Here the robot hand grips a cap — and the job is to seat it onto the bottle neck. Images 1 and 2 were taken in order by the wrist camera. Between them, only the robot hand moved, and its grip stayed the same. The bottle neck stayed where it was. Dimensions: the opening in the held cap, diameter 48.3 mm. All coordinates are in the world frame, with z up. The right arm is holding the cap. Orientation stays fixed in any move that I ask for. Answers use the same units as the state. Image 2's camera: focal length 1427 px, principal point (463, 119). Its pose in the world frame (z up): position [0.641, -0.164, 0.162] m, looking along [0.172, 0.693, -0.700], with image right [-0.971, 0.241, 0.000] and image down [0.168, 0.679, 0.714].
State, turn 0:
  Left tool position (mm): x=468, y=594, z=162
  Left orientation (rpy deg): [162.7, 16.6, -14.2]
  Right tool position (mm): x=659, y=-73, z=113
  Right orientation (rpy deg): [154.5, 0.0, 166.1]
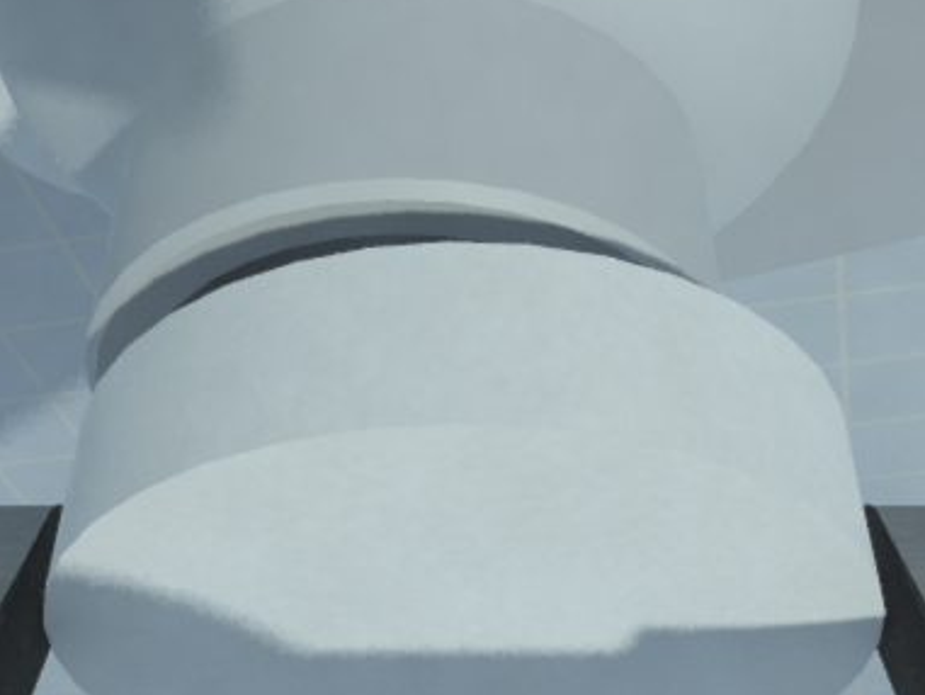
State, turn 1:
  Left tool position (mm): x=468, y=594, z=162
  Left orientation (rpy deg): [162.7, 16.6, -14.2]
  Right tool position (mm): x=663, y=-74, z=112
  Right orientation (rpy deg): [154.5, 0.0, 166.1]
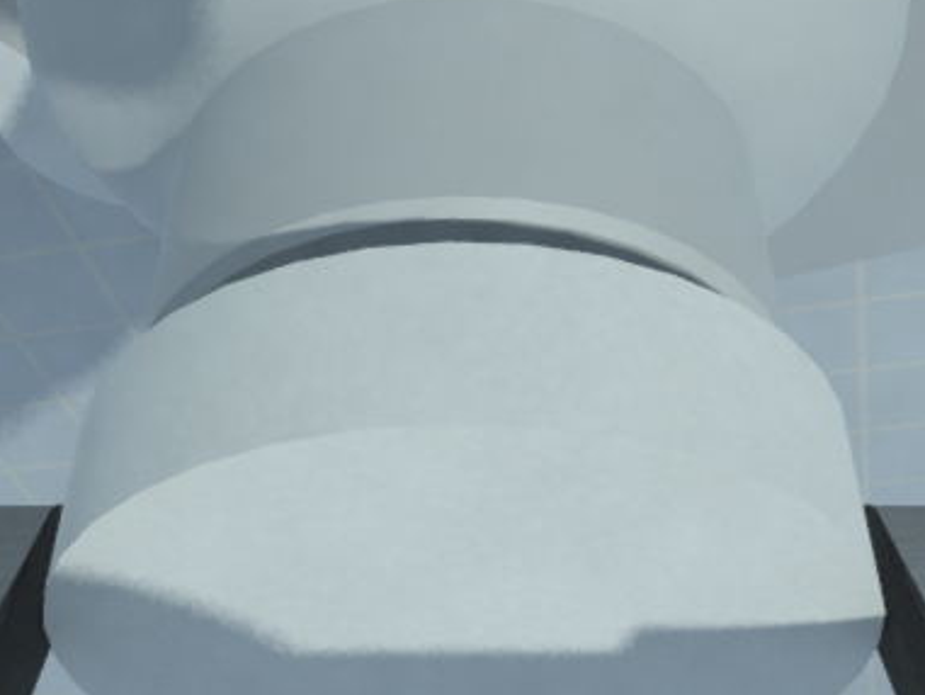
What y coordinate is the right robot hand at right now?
-74
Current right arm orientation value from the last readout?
[154.5, 0.0, 166.1]
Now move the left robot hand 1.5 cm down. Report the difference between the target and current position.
x=0, y=0, z=-15
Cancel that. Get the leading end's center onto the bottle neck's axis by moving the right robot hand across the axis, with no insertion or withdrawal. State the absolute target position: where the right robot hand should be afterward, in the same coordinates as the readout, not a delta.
x=663, y=-74, z=112
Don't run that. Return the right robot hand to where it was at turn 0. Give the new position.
x=659, y=-73, z=113
